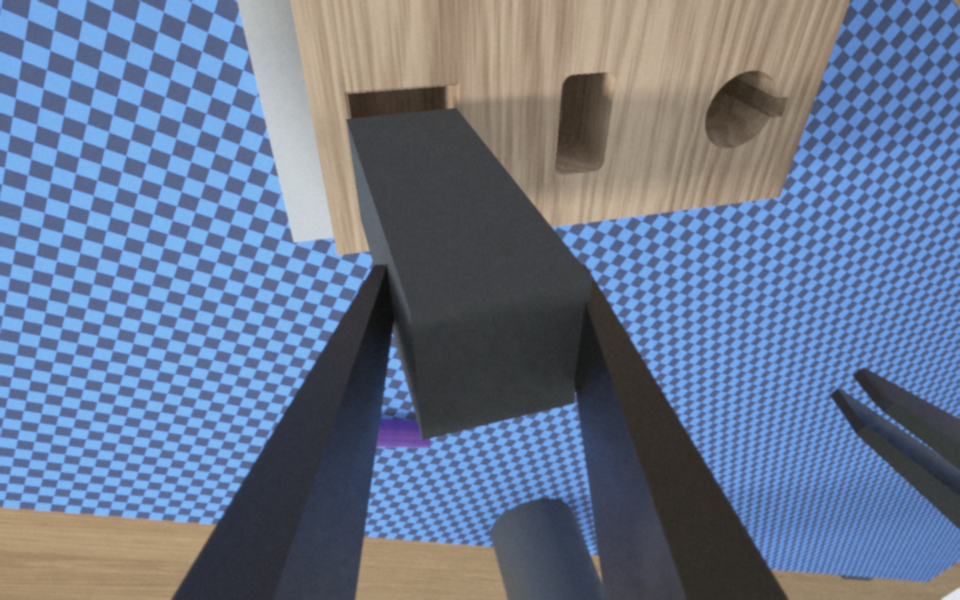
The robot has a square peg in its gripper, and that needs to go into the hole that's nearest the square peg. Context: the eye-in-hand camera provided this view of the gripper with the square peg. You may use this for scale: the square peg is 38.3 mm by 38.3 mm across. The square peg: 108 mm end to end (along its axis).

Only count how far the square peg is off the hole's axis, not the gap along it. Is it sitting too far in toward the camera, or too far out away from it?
Too far out away from it
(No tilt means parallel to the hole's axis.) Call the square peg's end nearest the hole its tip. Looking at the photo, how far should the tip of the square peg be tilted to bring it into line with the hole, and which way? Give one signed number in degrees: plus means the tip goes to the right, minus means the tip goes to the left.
2.8°
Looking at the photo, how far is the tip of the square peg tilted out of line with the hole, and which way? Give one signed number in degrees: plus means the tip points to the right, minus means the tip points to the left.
-2.8°
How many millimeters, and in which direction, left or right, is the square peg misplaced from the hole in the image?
3.1 mm, left
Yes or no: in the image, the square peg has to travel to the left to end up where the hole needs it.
No
